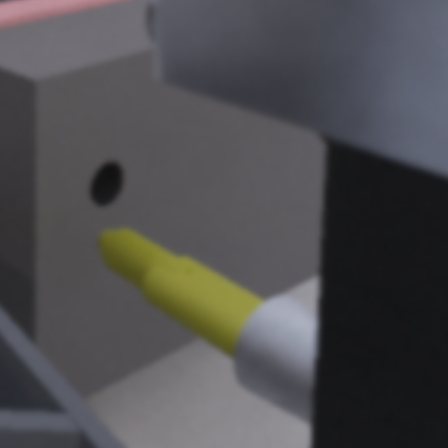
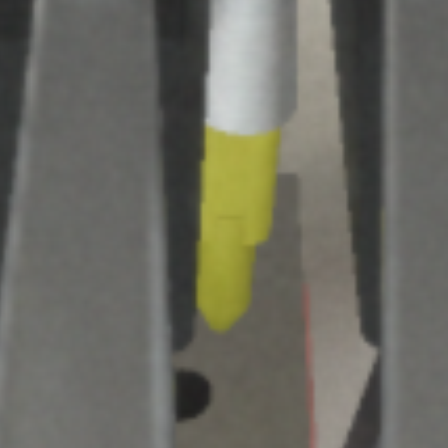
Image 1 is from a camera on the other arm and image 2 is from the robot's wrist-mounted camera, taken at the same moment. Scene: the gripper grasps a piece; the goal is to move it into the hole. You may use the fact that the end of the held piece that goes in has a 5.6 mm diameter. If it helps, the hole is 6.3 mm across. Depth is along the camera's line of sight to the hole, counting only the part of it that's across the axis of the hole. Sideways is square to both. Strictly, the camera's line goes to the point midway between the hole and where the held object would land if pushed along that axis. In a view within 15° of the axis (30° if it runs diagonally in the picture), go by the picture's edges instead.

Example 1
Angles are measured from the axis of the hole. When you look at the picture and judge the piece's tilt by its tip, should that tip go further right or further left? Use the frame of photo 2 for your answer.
The tip should go further right.

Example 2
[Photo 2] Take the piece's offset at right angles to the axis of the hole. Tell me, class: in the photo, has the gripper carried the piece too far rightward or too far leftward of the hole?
It has carried it too far rightward.

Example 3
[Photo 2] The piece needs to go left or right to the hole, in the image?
Left

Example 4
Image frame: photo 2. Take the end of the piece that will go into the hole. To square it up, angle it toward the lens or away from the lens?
Toward the lens

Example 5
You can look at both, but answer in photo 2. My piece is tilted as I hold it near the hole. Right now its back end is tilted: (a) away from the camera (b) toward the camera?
b

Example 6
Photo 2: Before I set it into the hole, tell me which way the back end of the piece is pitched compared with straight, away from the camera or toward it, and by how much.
Toward the camera by 2.3°

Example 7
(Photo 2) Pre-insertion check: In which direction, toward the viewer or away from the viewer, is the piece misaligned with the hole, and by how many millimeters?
Away from the viewer, 5.0 mm

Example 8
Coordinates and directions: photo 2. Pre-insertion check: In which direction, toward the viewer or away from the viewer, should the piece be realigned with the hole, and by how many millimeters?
Toward the viewer, 5.0 mm
